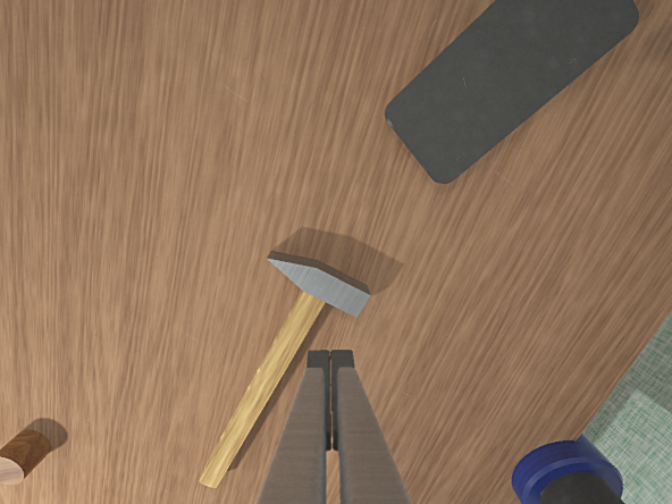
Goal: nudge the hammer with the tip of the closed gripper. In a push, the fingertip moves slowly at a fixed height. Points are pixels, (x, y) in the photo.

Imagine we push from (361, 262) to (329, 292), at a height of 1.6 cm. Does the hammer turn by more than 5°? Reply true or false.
false
